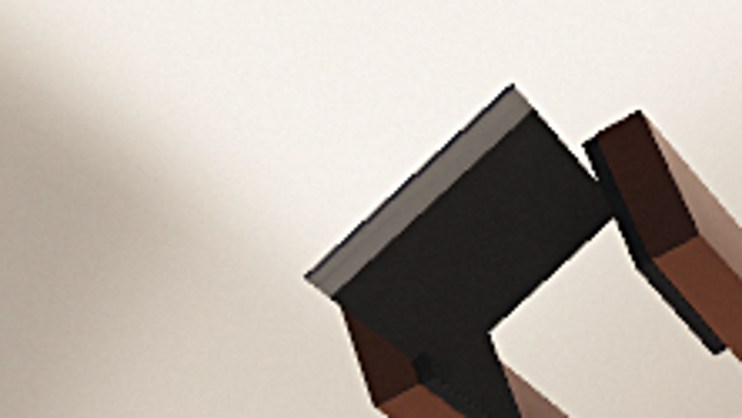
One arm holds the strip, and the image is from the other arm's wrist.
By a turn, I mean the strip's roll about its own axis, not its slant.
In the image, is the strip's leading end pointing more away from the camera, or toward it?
toward
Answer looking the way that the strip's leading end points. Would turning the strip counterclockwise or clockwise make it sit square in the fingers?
counterclockwise
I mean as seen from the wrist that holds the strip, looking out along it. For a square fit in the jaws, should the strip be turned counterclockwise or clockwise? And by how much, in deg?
counterclockwise, 17°
